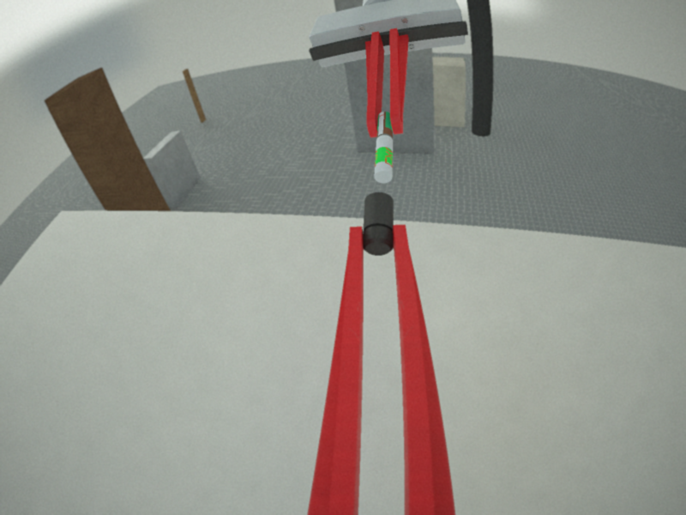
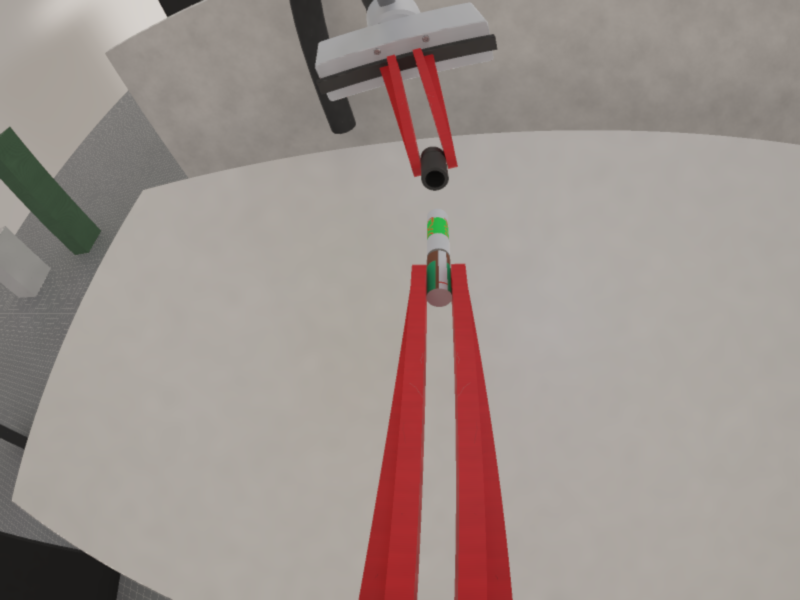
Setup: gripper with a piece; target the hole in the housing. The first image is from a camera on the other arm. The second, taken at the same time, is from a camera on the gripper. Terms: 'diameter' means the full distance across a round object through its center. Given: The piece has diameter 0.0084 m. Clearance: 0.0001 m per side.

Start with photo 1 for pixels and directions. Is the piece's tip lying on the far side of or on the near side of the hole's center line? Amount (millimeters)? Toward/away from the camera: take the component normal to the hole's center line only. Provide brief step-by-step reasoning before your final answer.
Photo 1: tip at (383, 177), hole at (379, 200)
Photo 2: tip at (437, 217), hole at (435, 179)
Let g be the gap along the axis, d the offset away from photo 1's camera, and s the offset to the right in photo 1
s ≈ 1.7 mm
In photo 1 it looks 11.3 mm out along the axis: 0.77 g - 0.63 d = 11.3
In photo 2 it looks 15.6 mm out along the axis: 0.47 g + 0.87 d + 0.16 s = 15.6
Solving: g = 20.2 mm, d = 6.7 mm
Final answer: far side, 6.7 mm
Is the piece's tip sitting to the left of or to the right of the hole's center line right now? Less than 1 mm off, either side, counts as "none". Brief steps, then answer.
Tip at (383, 177), hole at (379, 200)
Gap along the axis ≈ 20.2 mm
Pushed straight in, it lands at (382, 210)
Its miss has a component of 4.0 px right
Scale that way ≈ 2.33 px/mm
Offset = 4.0 / 2.33 = 1.7 mm
Final answer: right
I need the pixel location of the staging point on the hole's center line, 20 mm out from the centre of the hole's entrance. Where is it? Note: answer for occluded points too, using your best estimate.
(379, 167)
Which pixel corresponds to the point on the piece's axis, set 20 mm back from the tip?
(384, 148)
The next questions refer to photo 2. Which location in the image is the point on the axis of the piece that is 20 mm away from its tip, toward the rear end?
(438, 247)
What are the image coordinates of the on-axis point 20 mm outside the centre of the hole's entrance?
(437, 202)
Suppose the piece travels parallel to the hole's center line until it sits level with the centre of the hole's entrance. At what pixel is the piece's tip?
(435, 193)
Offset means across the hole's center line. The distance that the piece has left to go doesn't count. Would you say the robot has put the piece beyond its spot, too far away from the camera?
Yes
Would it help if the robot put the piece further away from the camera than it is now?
No
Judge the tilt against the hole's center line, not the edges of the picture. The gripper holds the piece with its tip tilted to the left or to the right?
The tip is tilted to the right.
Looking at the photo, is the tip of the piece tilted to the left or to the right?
To the right.
